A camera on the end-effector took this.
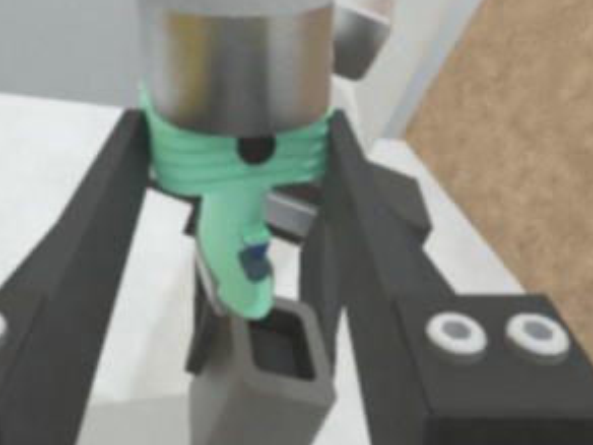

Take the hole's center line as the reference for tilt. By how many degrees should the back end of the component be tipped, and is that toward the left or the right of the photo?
20°, toward the right.
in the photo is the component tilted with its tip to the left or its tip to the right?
right
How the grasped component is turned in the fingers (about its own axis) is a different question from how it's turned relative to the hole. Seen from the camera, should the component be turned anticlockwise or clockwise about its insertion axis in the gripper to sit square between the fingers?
Clockwise
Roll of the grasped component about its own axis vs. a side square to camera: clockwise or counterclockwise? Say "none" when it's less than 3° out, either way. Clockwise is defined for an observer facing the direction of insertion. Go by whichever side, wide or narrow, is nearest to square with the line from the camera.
counterclockwise
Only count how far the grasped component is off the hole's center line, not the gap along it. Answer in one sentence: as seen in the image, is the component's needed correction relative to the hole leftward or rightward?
Its needed correction is rightward.
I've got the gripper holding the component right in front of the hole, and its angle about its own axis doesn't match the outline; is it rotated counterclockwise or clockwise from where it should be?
It's rotated 10° counterclockwise from where it should be.
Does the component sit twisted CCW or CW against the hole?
It sits twisted 10° CCW.
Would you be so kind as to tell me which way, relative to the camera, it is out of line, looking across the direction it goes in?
Toward the camera
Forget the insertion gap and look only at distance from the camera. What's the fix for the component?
Move it away from the camera.
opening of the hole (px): (279,339)
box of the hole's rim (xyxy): [245, 300, 317, 382]
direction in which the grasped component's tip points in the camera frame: [0.01, 0.95, 0.32]
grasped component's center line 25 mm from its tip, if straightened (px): (270,204)
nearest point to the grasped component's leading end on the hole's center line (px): (297,302)
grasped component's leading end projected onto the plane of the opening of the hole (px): (215,328)
